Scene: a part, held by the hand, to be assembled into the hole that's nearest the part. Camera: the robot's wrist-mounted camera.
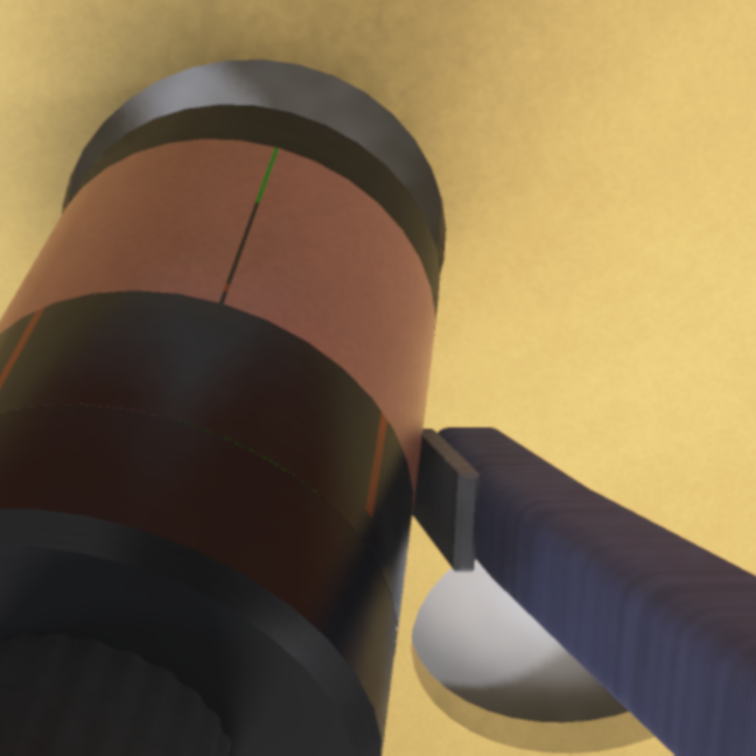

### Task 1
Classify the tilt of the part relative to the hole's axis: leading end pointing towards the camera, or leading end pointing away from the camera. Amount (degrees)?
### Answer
Towards, 7.9°

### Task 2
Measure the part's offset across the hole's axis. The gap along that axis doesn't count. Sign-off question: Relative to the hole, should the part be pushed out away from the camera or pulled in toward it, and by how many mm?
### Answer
In toward the camera, 0.7 mm

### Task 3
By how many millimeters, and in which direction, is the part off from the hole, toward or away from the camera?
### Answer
0.7 mm away from the camera

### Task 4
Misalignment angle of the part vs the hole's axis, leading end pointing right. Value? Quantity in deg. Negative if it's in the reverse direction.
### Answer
+8.3

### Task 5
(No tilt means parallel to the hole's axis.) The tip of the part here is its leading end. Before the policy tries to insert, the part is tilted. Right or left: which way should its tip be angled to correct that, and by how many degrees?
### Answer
Left, 8.3 degrees

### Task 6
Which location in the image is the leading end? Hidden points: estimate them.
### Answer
(249, 268)

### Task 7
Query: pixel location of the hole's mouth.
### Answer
(249, 247)

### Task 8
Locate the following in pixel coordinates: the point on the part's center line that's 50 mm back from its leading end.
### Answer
(156, 541)

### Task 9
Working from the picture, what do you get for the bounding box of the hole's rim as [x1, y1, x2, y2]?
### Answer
[61, 59, 444, 406]

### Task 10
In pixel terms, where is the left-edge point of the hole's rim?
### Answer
(60, 233)

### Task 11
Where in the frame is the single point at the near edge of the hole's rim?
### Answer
(265, 60)

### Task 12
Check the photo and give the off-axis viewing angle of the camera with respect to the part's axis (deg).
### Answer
36.2°

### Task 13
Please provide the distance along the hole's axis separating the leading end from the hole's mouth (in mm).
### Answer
4.7 mm

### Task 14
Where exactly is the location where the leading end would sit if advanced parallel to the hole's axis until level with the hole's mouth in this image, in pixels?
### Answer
(250, 252)

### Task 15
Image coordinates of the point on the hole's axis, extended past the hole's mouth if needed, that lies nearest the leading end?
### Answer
(248, 263)

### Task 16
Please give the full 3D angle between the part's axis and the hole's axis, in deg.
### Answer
11.4°
